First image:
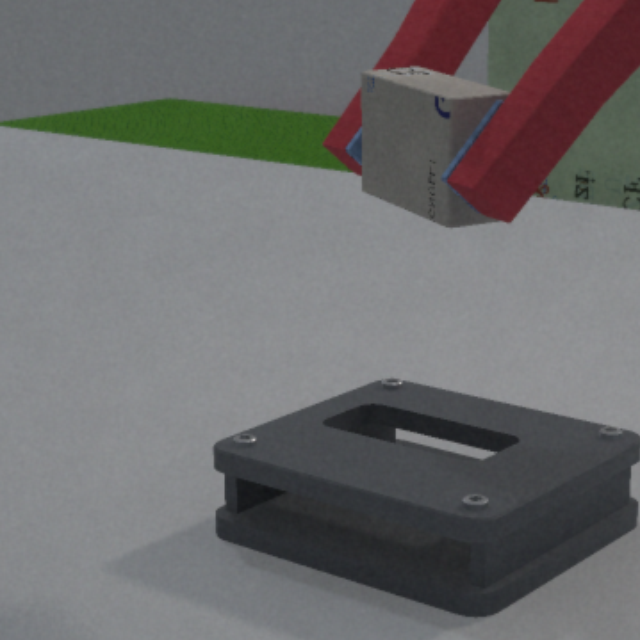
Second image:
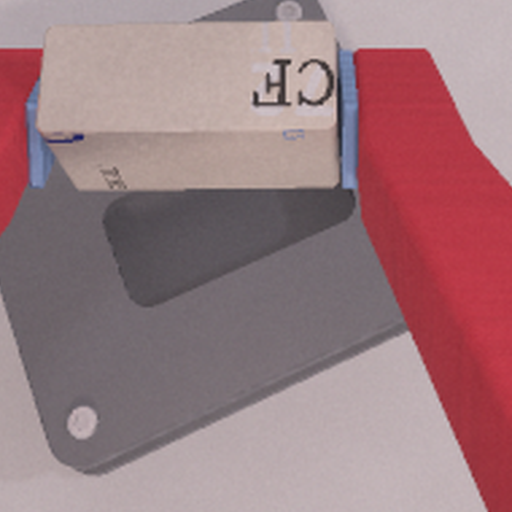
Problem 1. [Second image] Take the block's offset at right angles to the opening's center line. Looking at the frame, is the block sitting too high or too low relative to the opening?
Too low

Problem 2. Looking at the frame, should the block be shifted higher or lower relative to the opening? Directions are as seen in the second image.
Higher

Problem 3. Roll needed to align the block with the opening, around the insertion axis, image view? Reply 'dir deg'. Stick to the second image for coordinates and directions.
ccw 24

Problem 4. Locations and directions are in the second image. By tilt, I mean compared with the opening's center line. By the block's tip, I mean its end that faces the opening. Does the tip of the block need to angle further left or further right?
Further left

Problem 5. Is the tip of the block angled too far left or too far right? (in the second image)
Too far right

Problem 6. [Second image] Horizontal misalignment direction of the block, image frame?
left

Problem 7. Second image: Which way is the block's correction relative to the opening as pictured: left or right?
Right
